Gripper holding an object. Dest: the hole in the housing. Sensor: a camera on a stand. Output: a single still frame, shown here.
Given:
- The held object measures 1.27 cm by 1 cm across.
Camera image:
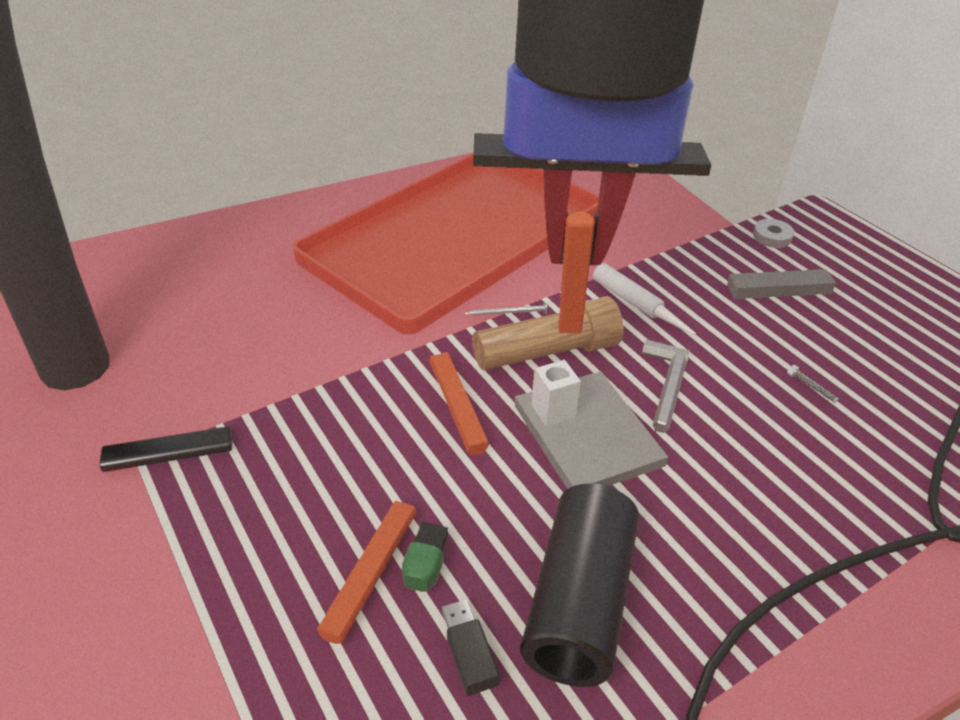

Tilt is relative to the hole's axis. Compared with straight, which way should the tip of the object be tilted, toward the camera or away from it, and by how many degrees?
Toward the camera, 10°

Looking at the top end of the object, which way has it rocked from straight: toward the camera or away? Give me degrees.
Toward the camera, 10°

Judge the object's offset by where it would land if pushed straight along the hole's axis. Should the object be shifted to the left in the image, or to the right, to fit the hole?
It should be shifted to the left.

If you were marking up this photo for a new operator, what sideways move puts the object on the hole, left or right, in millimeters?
Left, 3.7 mm

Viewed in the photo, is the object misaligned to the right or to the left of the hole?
Right

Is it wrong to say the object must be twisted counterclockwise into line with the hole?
No

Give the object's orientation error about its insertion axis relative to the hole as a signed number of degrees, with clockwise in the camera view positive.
24°

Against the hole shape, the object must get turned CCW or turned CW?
CCW

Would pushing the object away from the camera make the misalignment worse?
Yes
